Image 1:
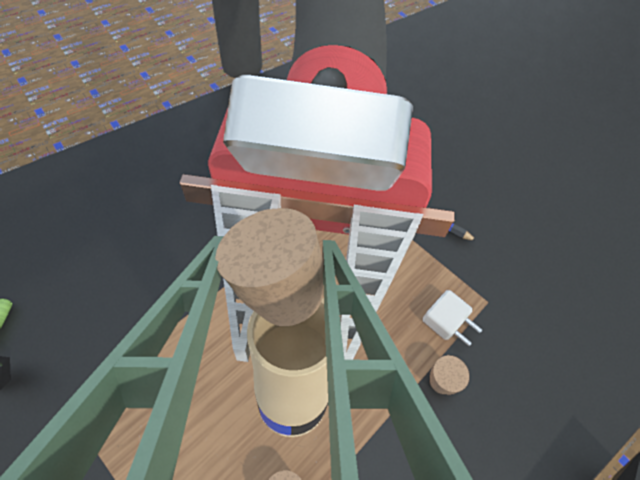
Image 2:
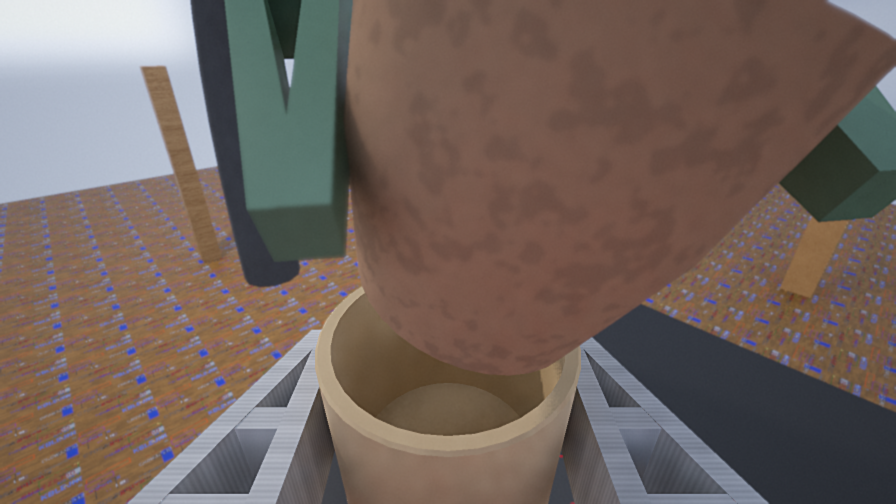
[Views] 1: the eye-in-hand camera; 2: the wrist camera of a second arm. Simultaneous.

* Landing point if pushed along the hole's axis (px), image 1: (290, 313)
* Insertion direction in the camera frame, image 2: [0.00, 0.85, 0.52]
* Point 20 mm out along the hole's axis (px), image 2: (448, 196)

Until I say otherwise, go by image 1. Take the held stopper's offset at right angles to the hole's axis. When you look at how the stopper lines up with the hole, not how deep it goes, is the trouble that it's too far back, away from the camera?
Yes
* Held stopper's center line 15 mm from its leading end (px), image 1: (278, 271)
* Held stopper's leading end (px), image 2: (471, 277)

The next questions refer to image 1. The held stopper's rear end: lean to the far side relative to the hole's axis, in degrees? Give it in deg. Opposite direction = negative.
8

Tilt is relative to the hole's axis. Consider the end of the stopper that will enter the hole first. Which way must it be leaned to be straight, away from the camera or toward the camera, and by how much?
Away from the camera, 8°
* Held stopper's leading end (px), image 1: (290, 297)
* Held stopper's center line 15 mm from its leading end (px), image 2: (530, 148)
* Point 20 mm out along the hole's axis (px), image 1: (295, 305)
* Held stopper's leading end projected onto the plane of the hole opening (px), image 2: (468, 367)
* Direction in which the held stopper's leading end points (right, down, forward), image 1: [0.20, 0.66, 0.73]
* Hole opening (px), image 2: (448, 331)
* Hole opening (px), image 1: (294, 329)

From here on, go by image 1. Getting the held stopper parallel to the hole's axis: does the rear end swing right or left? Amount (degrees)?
16 deg right

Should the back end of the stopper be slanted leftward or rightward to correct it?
It should be slanted rightward.
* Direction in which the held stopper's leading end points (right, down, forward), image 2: [-0.29, 0.76, 0.58]

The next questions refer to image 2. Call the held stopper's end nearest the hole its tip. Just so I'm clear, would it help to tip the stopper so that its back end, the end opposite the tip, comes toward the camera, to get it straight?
No

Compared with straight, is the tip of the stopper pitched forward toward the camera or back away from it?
The tip is pitched back away from the camera.
